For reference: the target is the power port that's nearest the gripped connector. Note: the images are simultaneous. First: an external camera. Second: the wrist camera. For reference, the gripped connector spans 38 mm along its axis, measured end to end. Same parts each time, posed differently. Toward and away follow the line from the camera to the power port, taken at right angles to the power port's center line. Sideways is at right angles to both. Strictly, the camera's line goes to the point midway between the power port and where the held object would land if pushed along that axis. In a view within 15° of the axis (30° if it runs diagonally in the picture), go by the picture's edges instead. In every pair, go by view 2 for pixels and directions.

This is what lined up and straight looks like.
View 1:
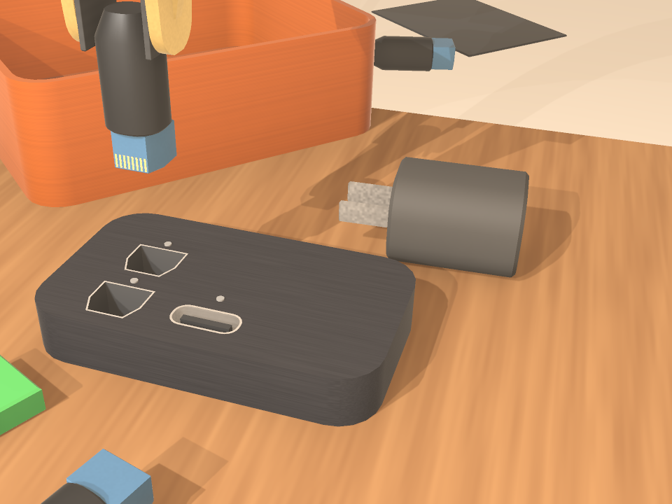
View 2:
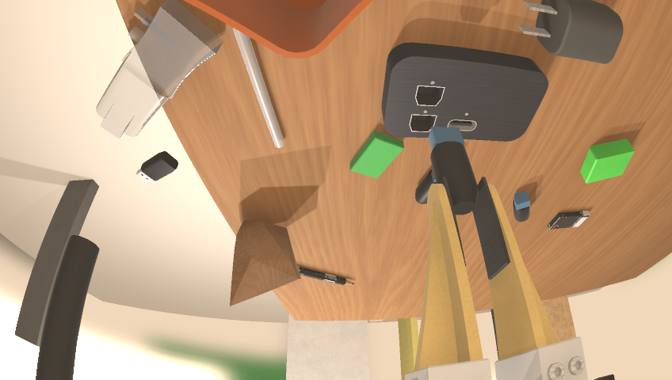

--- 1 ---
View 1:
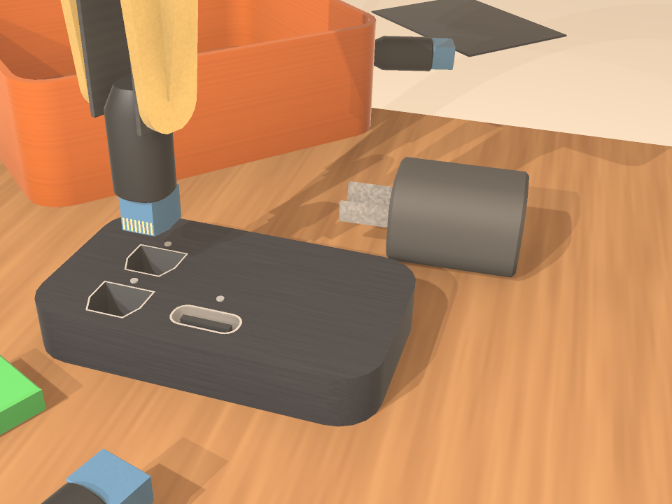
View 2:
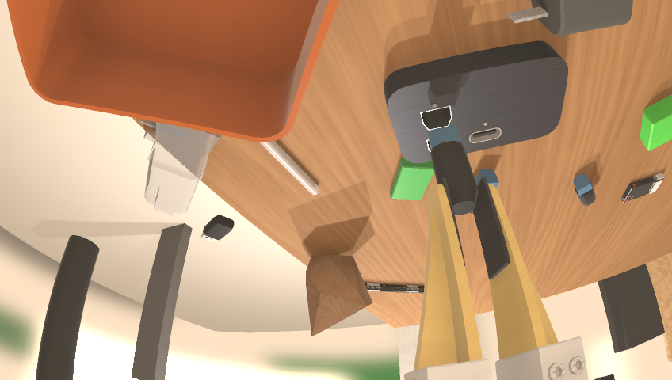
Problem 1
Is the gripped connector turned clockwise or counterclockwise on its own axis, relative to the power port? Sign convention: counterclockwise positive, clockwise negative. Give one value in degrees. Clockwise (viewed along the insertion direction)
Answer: 0
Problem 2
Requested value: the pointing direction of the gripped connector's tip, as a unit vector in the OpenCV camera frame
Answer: [0.00, -0.81, 0.59]
